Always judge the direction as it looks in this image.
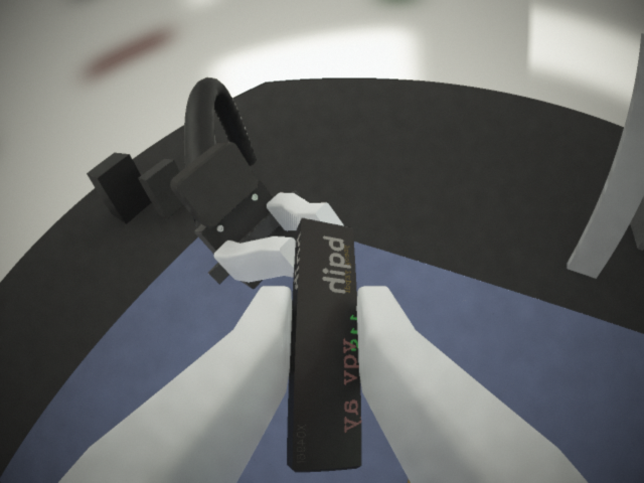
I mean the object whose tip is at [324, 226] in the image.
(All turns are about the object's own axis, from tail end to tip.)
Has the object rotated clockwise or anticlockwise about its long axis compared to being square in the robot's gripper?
clockwise
